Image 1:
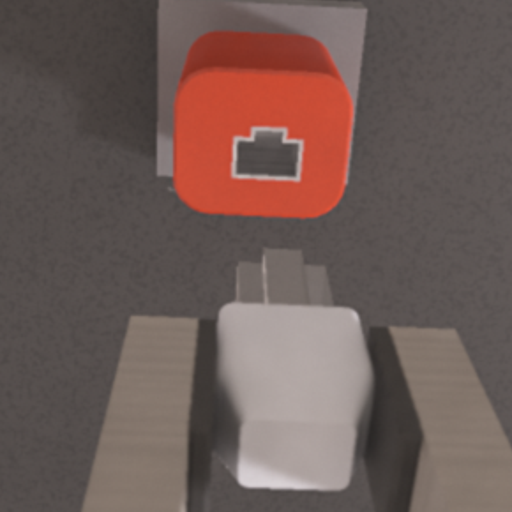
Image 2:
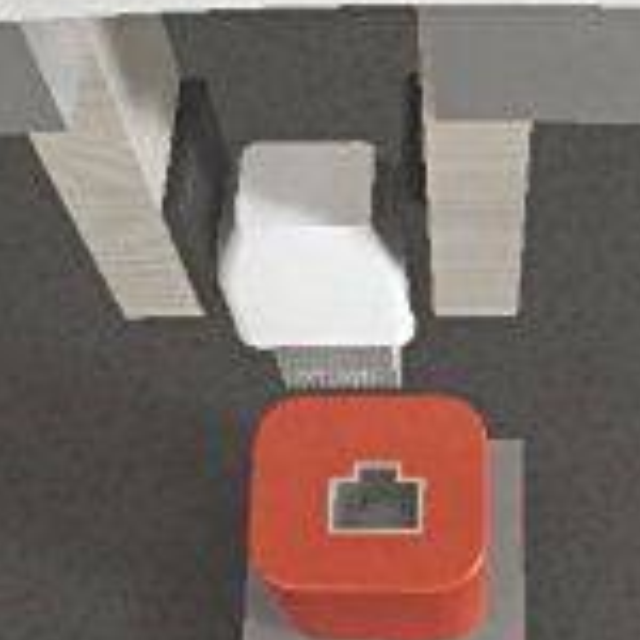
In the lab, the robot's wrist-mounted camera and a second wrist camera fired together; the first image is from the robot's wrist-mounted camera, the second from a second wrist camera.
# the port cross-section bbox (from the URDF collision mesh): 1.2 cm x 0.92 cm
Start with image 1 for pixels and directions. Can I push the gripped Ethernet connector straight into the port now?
Yes. It's lined up and straight, so slide it straight in.
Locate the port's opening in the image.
[267, 159]
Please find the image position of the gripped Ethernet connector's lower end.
[279, 284]
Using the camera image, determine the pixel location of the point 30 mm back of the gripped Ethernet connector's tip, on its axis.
[293, 430]
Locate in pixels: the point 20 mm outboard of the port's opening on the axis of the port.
[270, 198]
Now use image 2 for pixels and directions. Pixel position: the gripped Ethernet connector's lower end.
[343, 358]
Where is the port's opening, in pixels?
[376, 505]
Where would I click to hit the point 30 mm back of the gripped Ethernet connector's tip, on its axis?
[310, 207]
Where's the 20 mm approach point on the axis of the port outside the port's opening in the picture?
[364, 457]
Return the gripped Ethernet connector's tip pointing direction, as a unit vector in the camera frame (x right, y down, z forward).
[0.00, 0.40, 0.92]
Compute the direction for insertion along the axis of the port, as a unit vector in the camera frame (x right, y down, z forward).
[0.00, 0.40, 0.92]
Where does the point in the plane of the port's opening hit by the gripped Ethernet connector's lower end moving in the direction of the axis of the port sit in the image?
[376, 505]
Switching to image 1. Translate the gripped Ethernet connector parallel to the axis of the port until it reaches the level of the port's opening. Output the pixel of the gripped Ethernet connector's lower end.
[267, 159]
